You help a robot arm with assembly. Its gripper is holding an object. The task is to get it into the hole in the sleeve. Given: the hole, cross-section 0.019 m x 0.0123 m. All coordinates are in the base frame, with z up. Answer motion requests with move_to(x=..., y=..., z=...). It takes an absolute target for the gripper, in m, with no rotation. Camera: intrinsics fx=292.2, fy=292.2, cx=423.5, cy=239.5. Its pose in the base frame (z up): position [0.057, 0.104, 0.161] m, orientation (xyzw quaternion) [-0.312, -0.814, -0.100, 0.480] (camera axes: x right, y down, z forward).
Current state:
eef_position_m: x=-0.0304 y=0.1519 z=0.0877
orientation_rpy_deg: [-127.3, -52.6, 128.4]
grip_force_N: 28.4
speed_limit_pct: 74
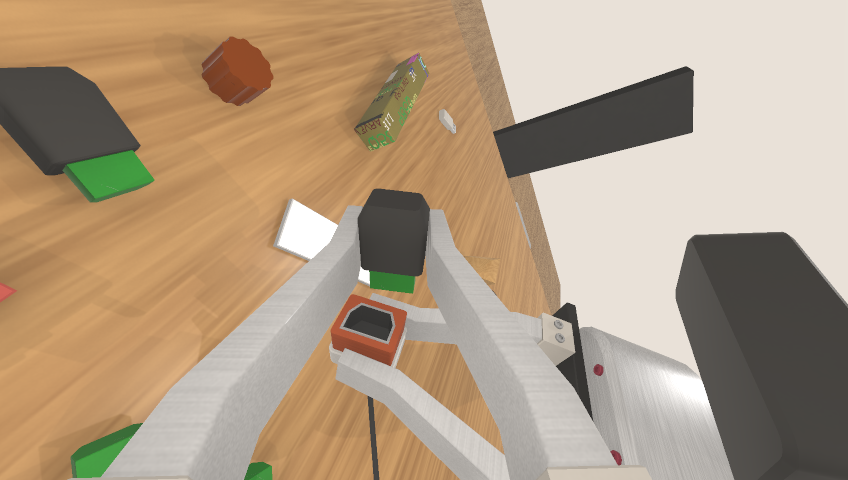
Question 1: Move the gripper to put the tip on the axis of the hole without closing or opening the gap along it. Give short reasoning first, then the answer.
Now at x=-0.0304 y=0.1519 z=0.0877
Move by x=0.0176 y=-0.0012 z=-0.0017
x: -0.0304 + 0.0176 = -0.0128
y: 0.1519 - 0.0012 = 0.1507
z: 0.0877 - 0.0017 = 0.0860
So: move_to(x=-0.0128, y=0.1507, z=0.0860)
